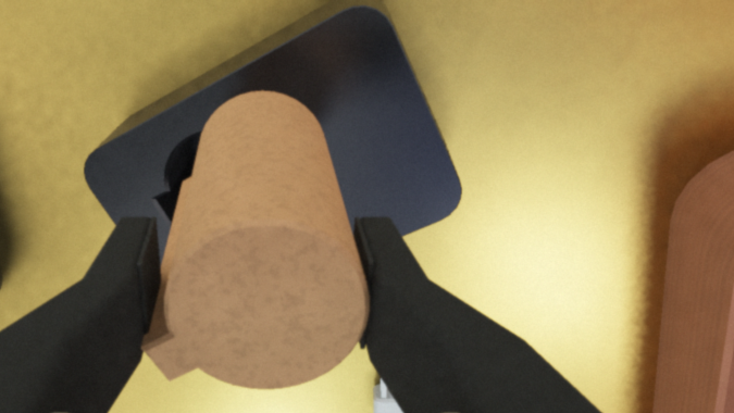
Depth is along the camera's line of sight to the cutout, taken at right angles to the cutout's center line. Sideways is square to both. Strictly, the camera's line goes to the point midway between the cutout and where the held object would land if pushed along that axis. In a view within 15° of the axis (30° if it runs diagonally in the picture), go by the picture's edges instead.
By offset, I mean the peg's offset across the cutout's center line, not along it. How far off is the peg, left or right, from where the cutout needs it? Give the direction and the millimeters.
7.7 mm right
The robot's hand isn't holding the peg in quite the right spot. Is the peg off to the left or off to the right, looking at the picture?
It's off to the right.
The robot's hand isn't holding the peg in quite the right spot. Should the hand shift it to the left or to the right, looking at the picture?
It should shift it to the left.
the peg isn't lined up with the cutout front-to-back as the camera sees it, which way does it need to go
back, away from the camera
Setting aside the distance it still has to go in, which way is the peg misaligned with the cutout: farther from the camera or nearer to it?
Nearer
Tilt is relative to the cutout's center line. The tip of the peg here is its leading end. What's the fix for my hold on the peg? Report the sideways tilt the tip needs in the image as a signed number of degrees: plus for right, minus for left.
7°
